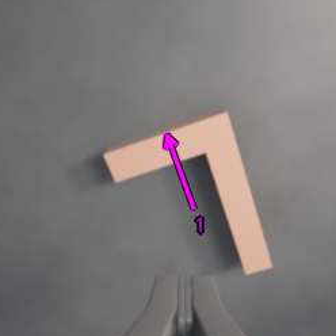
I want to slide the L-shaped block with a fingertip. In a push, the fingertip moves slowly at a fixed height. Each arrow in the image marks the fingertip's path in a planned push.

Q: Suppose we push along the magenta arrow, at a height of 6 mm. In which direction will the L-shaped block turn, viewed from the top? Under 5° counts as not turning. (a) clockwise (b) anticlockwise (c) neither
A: a
